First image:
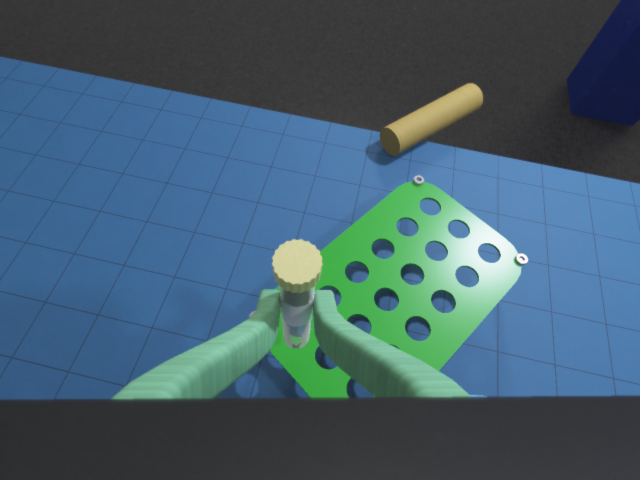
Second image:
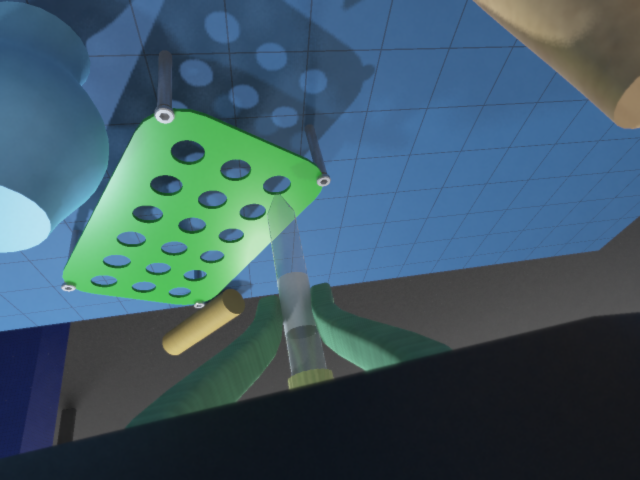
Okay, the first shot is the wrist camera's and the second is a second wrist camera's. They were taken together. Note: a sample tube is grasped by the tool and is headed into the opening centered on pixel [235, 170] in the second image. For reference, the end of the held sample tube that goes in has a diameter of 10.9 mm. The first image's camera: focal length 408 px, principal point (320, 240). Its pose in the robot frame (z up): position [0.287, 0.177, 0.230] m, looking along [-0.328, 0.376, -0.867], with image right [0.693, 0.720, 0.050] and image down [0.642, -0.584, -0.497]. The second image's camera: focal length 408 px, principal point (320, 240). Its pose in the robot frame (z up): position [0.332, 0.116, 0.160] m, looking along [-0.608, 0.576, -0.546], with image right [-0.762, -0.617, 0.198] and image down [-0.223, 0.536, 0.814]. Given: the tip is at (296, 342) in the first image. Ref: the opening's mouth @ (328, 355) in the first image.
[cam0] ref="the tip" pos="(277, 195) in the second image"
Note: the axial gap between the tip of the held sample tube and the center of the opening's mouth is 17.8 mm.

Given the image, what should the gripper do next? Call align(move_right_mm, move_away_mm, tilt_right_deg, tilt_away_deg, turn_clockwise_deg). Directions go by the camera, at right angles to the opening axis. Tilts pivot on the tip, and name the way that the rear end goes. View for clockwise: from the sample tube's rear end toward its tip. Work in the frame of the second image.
align(-15.2, 1.1, 0, 0, 0)
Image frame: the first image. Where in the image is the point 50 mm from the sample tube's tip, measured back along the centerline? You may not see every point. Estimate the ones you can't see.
(296, 300)
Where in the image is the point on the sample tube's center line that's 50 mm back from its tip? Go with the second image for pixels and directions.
(297, 308)
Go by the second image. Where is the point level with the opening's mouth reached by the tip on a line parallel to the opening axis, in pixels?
(271, 164)
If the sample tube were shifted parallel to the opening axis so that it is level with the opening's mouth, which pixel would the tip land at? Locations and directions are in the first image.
(296, 352)
